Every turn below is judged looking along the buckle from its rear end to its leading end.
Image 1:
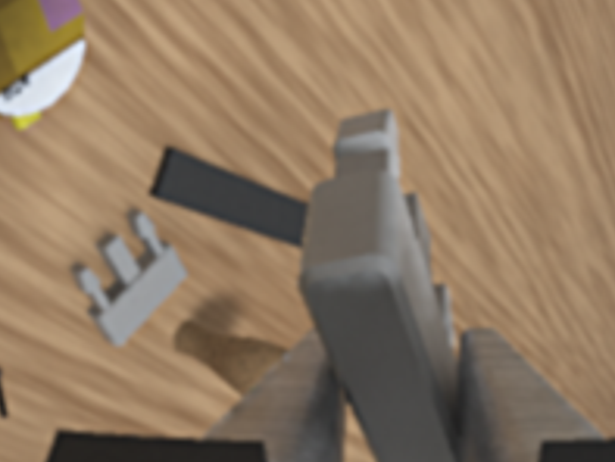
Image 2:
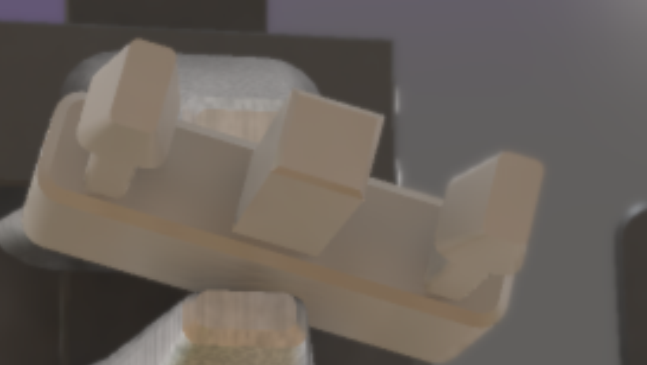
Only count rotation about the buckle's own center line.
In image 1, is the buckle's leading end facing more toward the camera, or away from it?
Away
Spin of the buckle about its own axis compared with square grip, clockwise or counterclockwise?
Counterclockwise
